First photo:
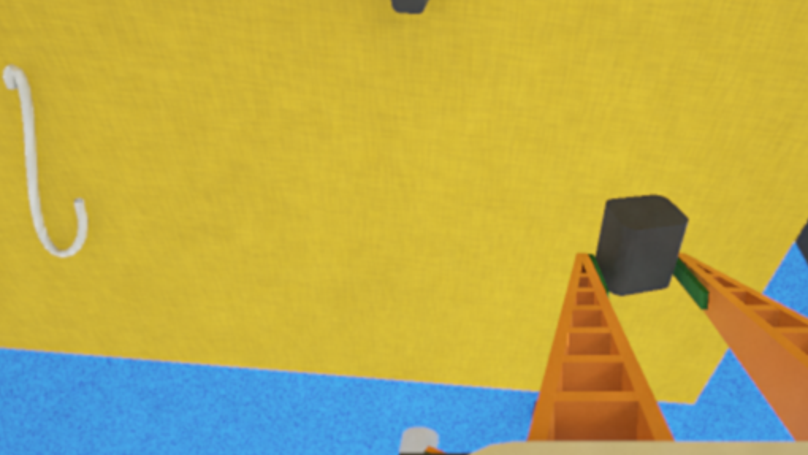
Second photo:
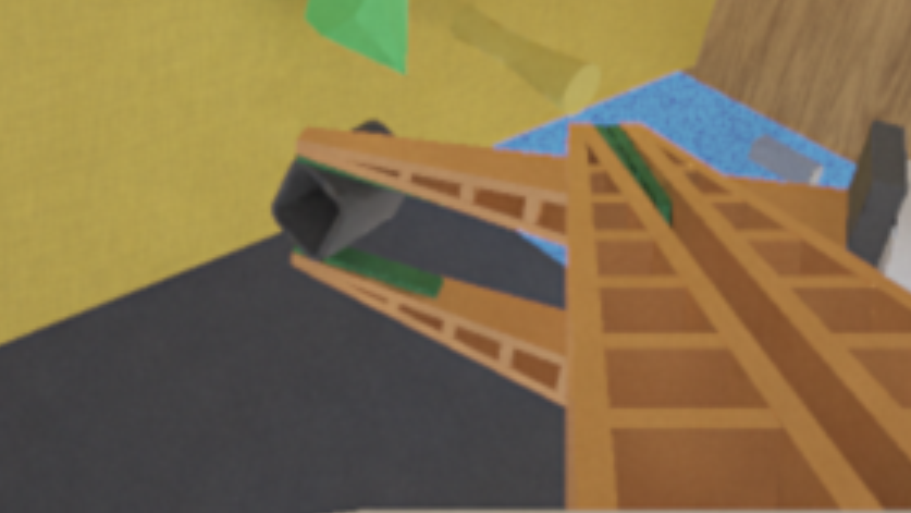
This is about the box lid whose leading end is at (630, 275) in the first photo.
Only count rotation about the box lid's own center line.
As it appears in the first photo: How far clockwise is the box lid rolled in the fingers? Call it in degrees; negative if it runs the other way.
-19
